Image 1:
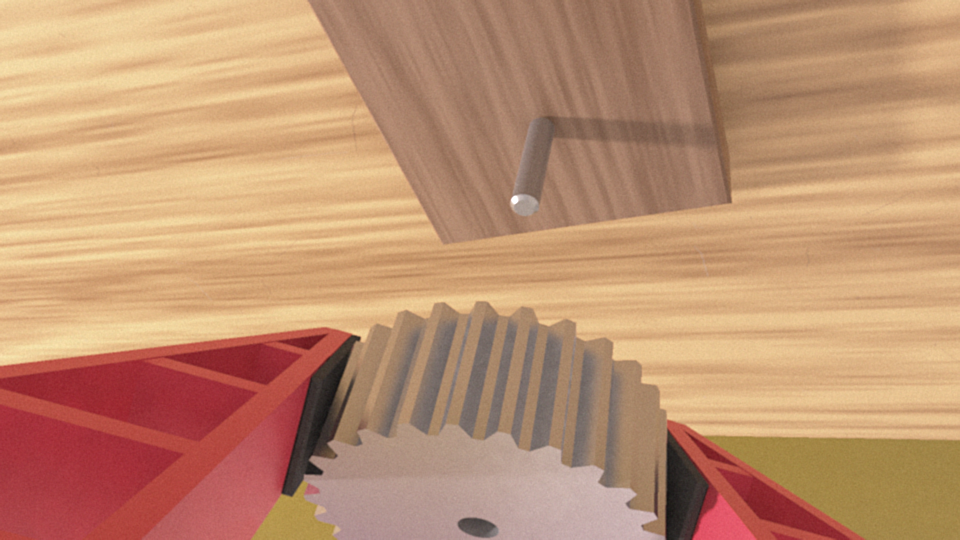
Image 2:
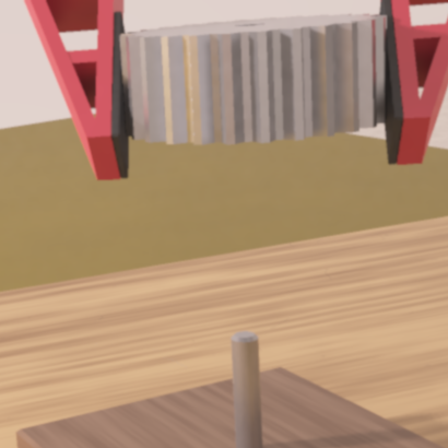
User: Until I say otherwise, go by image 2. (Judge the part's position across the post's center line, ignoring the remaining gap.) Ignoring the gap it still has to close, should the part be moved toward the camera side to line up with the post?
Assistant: No
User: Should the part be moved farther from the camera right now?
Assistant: Yes
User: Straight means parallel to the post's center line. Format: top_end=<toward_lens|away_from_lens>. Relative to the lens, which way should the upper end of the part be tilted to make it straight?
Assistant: top_end=toward_lens
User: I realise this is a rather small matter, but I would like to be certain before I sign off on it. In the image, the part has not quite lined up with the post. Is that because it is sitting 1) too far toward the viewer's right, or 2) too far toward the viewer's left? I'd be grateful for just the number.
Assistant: 1
